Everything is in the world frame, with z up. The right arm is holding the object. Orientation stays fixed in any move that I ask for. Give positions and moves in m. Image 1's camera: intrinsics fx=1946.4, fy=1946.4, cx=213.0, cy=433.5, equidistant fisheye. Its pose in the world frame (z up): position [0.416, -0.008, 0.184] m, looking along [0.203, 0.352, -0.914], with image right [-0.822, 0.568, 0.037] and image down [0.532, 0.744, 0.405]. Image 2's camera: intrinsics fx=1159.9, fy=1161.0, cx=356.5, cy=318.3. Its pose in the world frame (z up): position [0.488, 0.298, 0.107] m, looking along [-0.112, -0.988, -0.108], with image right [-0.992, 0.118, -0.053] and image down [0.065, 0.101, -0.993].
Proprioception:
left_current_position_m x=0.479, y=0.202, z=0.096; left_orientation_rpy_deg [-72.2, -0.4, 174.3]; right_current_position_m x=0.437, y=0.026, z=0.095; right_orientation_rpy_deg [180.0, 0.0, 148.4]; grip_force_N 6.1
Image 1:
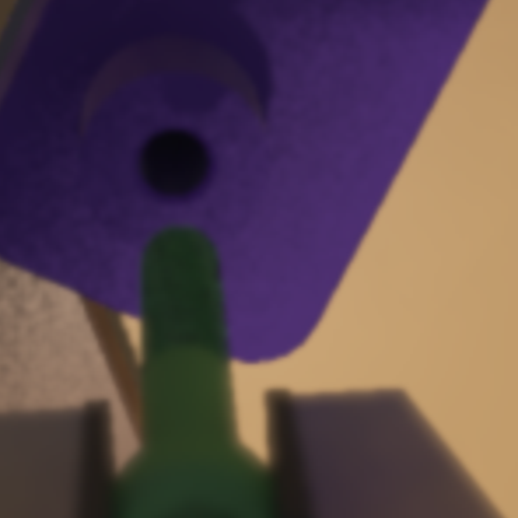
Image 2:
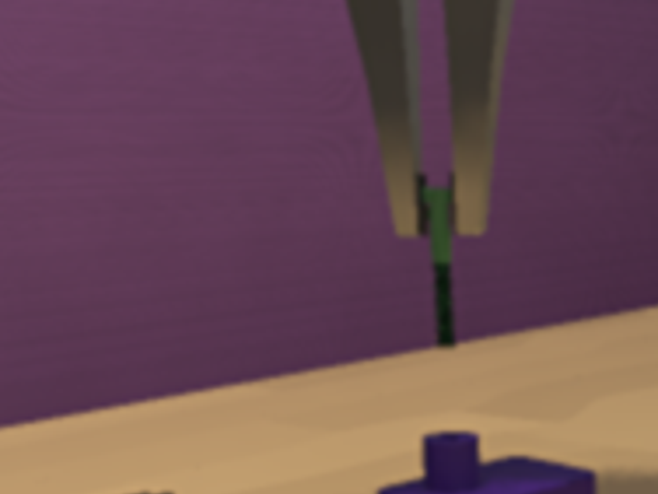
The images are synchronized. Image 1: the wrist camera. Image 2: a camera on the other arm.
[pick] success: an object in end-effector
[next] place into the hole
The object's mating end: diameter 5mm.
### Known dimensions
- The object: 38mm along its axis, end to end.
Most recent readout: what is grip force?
6.1 N
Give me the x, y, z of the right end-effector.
x=0.437, y=0.026, z=0.095
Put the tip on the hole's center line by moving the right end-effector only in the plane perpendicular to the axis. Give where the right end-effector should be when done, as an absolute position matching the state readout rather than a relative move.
x=0.437, y=0.026, z=0.095
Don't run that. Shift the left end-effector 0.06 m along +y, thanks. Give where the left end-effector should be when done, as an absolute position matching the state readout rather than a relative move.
x=0.479, y=0.262, z=0.096
